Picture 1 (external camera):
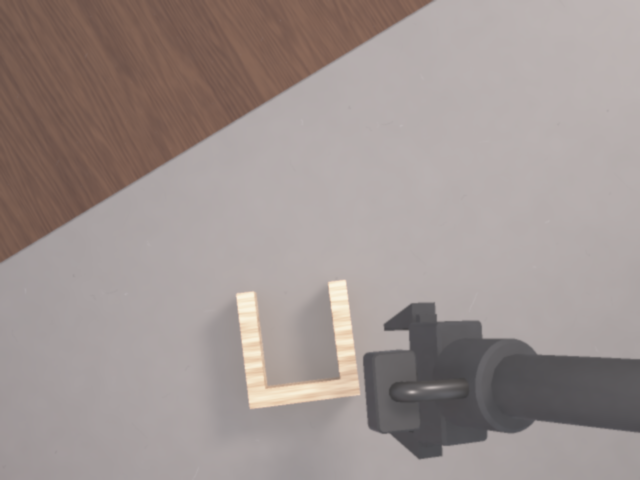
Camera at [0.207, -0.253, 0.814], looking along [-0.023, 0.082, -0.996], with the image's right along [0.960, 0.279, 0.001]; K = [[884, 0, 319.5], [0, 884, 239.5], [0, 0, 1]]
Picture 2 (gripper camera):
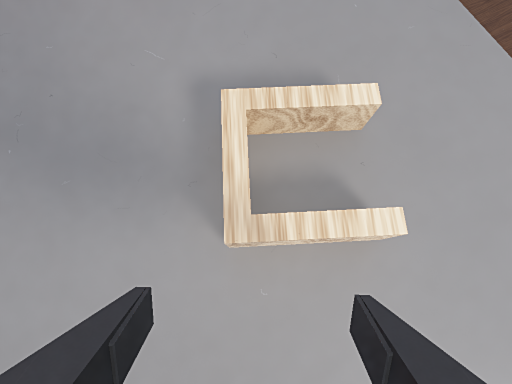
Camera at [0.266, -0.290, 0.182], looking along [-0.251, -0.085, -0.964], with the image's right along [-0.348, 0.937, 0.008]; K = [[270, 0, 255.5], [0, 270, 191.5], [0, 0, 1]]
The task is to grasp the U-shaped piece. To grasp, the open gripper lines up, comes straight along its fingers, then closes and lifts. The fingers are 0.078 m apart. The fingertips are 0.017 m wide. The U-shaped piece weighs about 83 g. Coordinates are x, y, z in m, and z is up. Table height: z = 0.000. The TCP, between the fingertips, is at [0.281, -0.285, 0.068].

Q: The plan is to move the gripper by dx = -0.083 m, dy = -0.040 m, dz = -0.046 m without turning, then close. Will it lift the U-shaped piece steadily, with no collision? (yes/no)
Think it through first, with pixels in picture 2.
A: Open fingertips: [178, 143] and [299, 147]
Their height above the table: 0.022 m
Way in: clear.
The fingers overlap it by 0.018 m from their tips.
Width at the pads: 0.016 m
Once gripped, the pads press on it head-on.
Weight: about 83 g
Center of mass: [286, 167]
The pads can hold that.
Answer: yes
